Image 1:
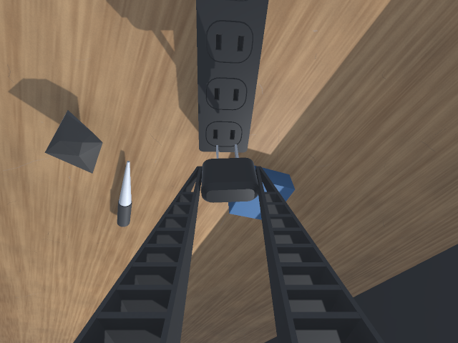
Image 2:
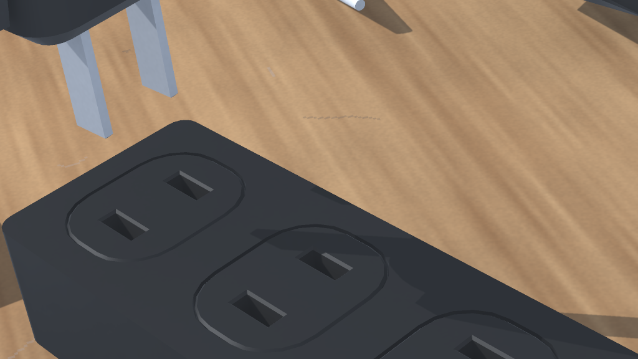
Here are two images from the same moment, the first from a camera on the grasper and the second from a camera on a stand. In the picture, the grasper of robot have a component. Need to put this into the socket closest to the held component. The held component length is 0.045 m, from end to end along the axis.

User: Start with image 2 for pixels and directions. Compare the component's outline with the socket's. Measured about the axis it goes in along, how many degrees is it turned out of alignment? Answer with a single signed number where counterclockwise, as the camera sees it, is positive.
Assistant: +4 degrees
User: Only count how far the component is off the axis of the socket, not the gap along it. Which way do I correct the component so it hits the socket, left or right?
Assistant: right
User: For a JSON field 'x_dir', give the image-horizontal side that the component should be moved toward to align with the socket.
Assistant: right
